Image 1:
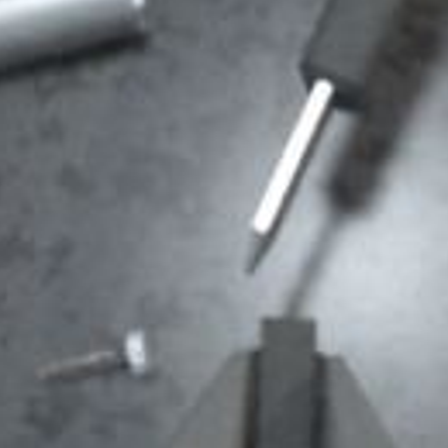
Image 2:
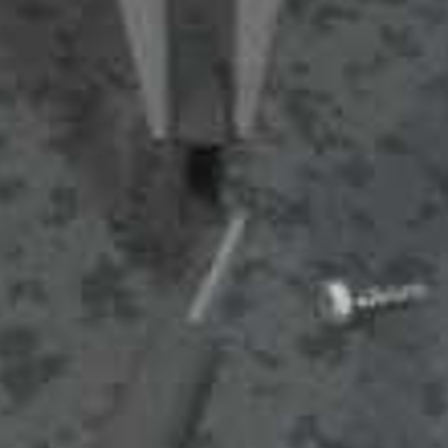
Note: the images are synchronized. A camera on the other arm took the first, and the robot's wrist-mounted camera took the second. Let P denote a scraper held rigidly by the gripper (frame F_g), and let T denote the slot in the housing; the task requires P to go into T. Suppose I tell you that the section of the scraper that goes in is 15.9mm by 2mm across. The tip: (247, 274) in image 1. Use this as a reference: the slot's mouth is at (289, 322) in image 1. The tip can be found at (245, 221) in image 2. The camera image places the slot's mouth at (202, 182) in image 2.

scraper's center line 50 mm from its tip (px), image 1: (357, 30)
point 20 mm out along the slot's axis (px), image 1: (294, 211)
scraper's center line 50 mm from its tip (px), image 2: (159, 409)
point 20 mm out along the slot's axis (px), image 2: (208, 257)
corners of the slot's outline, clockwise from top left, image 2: (188, 146), (219, 146), (214, 216), (185, 217)
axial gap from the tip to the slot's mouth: 8.5 mm
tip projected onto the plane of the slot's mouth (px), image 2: (241, 190)
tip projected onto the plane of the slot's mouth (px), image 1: (245, 321)

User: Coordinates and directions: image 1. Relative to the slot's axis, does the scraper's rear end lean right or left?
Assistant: right

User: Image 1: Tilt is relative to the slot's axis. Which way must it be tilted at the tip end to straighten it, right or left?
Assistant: right

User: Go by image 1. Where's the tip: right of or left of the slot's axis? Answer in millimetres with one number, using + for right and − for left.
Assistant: -7.9

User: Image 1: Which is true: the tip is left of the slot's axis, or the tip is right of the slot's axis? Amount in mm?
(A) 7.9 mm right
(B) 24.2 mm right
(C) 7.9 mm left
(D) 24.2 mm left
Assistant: C

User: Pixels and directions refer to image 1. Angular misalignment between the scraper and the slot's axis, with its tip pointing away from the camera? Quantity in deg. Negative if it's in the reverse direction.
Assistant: 4

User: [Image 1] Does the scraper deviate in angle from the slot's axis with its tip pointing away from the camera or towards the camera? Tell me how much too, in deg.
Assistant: away, 4 degrees

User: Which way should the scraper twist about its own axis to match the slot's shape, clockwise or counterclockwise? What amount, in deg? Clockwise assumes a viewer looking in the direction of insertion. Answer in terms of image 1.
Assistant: counterclockwise, 5 degrees

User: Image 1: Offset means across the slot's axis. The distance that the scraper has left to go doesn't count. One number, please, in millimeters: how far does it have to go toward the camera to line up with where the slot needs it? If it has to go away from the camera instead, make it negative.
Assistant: +2.5 mm

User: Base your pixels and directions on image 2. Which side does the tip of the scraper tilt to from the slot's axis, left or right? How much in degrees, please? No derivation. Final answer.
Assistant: right, 21 degrees
